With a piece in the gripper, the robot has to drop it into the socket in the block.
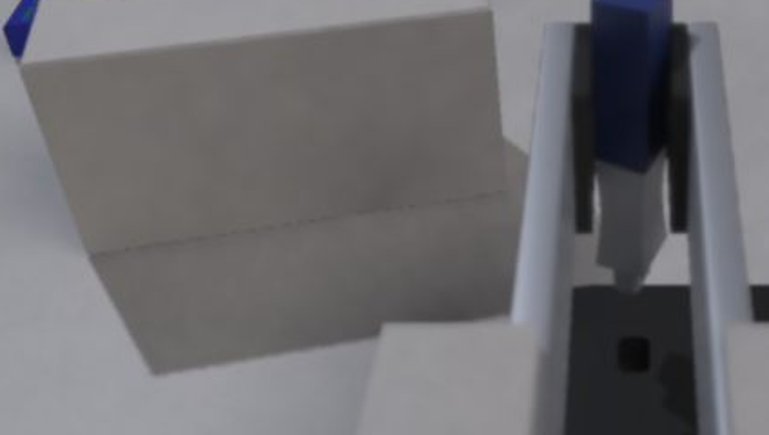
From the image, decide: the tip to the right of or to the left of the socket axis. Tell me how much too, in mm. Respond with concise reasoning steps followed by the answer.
Tip at (631,278), socket at (634,354)
Gap along the axis ≈ 11.5 mm
Pushed straight in, it lands at (631,331)
Its miss has a component of 2.2 px to the left
Scale that way ≈ 6.31 px/mm
Offset = 2.2 / 6.31 = 0.3 mm
=> 0.3 mm left
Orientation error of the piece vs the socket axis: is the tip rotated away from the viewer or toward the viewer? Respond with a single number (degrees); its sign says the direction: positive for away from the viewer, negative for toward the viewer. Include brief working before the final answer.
If it were straight, the piece would be seen about 46° from end-on
It's seen about 47° from end-on
Its back end leans 47 - 46 = 1° away from the viewer, so its tip points toward the viewer
=> -1
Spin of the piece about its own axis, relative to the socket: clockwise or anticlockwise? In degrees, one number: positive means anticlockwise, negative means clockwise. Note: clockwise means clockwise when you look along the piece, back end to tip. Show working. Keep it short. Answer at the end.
Across its tip, its midline runs from (619,275) to (644,282)
Matched to the socket, that would run from (618,278) to (645,278)
So it's rolled about 22° clockwise
=> -22
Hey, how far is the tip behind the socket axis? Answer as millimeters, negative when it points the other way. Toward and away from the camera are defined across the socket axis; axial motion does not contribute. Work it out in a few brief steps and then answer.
Tip at (631,278), socket at (634,354)
Gap along the axis ≈ 11.5 mm
Pushed straight in, it lands at (631,331)
Its miss has a component of 23.3 px away from the viewer
Scale that way ≈ 4.68 px/mm
Offset = 23.3 / 4.68 = 5.0 mm
=> 5.0
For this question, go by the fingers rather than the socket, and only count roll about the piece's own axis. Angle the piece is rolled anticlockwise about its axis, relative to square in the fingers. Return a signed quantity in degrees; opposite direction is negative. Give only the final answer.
-22
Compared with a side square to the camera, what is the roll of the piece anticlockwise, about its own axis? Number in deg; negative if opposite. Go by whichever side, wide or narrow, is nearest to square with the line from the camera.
-22
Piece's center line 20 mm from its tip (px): (632,176)
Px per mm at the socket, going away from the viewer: 4.8
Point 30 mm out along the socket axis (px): (634,208)
